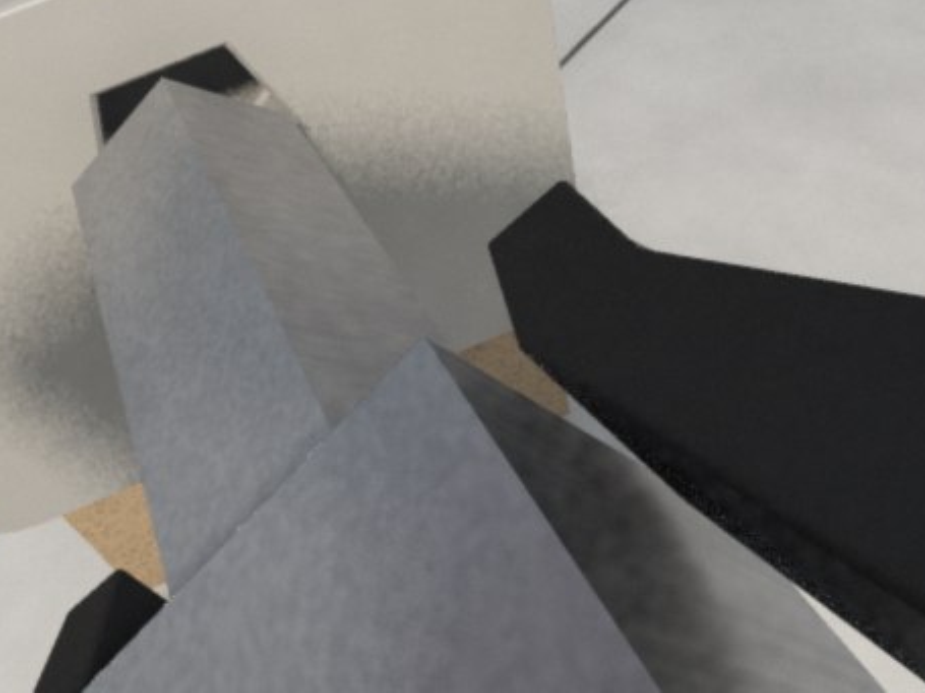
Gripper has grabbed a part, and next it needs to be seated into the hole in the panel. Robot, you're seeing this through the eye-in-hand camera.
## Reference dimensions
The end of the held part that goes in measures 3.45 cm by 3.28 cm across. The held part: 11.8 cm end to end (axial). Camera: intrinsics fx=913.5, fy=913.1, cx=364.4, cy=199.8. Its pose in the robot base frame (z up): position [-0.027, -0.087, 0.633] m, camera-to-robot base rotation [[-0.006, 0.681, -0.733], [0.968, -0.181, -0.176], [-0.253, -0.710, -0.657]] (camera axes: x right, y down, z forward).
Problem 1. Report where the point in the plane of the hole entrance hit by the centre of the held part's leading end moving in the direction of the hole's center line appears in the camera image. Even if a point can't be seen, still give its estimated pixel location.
(183, 140)
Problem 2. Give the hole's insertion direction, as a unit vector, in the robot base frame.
[-0.96, -0.29, 0.00]
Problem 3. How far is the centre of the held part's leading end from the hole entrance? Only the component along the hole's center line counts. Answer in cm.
1.0 cm
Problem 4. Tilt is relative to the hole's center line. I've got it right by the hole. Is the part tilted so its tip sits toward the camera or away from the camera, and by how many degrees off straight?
Tip away from the camera, 4°
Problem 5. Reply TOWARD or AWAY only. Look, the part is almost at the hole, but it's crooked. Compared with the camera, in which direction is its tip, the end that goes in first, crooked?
AWAY
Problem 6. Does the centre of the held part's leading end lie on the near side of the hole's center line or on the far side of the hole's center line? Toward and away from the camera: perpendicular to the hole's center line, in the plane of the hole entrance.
Near side
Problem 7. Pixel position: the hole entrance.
(196, 144)
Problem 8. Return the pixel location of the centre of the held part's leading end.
(191, 176)
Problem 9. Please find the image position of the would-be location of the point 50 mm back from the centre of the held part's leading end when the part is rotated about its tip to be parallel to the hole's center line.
(250, 427)
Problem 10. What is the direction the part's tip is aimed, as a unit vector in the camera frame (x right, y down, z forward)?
[-0.37, -0.51, 0.77]
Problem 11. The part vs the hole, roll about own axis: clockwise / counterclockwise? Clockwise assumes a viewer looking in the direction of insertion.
Counterclockwise
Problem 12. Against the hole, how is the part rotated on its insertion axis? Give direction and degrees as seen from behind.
Anticlockwise 28°
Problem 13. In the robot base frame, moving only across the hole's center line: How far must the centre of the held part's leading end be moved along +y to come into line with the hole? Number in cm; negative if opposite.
+0.2
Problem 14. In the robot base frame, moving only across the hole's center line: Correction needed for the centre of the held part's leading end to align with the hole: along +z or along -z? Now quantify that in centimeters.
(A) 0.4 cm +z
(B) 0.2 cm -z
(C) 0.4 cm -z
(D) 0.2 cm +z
B
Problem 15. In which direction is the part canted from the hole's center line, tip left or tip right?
Left
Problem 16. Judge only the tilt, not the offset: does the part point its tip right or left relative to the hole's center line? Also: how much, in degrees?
Left, 6 deg
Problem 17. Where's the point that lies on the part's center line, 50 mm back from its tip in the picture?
(289, 393)
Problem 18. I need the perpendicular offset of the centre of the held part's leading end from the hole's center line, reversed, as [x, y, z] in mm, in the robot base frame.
[-0.5, 1.6, -1.8]
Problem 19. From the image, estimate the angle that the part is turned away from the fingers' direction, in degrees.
25 deg
